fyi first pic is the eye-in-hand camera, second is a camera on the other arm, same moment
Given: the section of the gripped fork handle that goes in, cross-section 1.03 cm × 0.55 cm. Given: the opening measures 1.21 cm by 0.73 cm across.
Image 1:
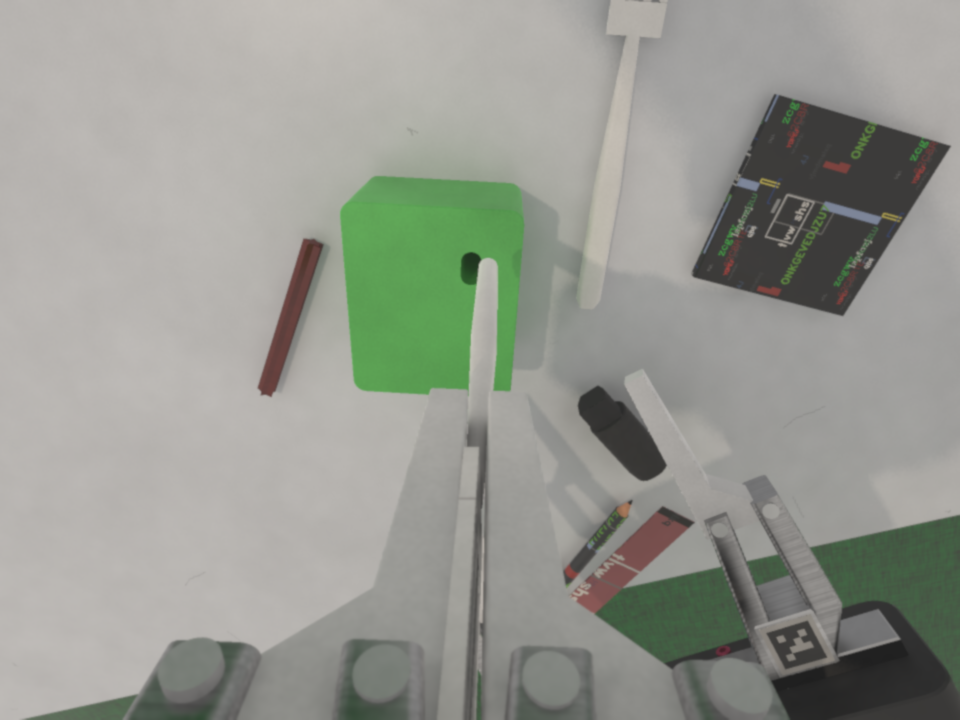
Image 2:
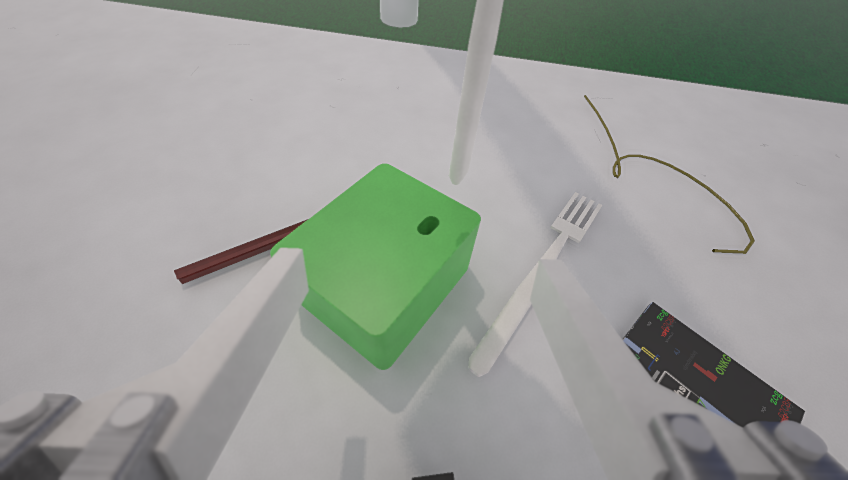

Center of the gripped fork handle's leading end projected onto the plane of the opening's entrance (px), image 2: [451, 220]
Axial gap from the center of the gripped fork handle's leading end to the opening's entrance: 25 mm
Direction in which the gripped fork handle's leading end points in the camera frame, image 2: [-0.06, 0.62, 0.79]
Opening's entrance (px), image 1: [471, 268]
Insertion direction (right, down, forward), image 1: [0.04, -0.50, 0.87]
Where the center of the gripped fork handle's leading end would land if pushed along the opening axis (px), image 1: [490, 245]

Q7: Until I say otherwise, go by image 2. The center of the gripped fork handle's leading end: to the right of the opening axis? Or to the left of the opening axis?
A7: Right

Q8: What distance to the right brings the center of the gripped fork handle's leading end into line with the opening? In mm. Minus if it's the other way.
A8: -10
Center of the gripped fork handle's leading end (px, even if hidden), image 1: [488, 270]
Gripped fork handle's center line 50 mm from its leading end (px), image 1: [484, 342]
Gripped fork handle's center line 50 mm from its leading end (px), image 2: [482, 43]
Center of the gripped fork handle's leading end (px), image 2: [457, 180]

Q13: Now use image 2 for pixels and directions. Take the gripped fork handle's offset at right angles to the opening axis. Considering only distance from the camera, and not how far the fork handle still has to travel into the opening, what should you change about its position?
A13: Move it closer to the camera

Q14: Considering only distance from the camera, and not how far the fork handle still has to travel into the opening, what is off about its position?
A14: It is too far from the camera
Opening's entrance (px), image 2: [428, 225]

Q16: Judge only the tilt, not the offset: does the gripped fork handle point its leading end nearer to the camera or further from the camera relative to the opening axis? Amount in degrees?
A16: Nearer, 1.4 degrees
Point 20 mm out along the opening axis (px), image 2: [430, 193]
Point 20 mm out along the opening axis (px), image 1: [467, 290]
